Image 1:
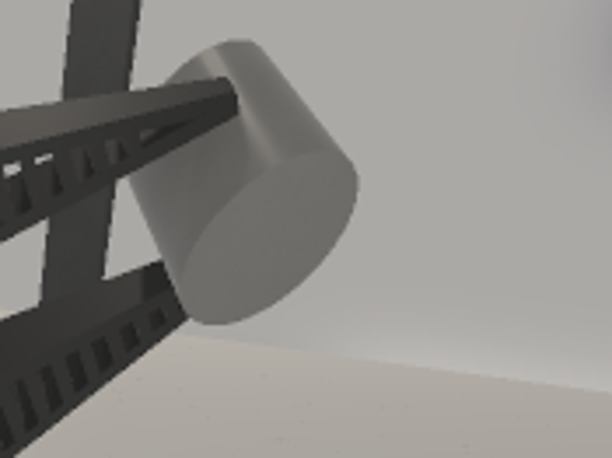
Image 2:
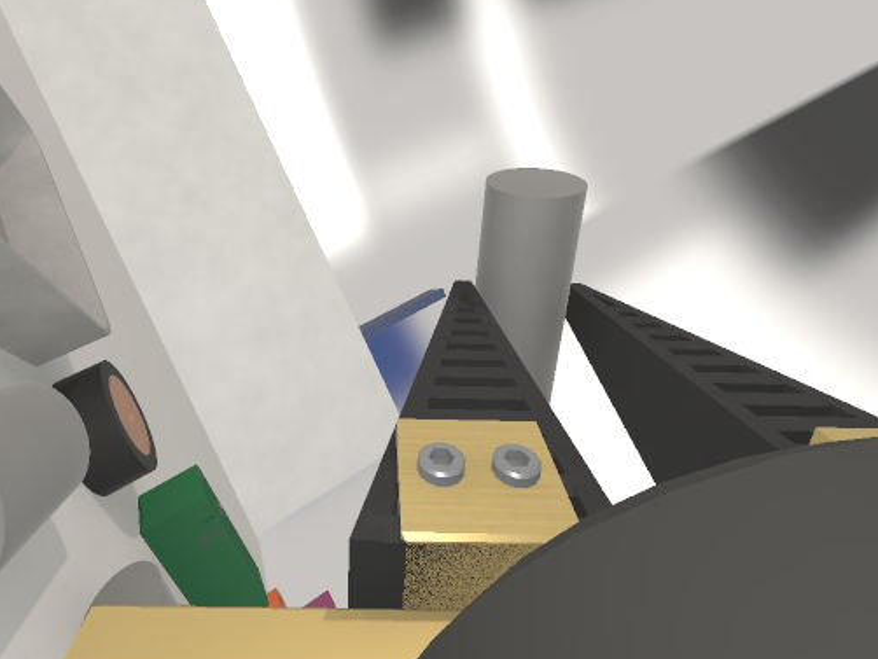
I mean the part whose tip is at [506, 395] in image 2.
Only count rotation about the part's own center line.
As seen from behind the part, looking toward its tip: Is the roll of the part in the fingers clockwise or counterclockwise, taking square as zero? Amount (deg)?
23° clockwise
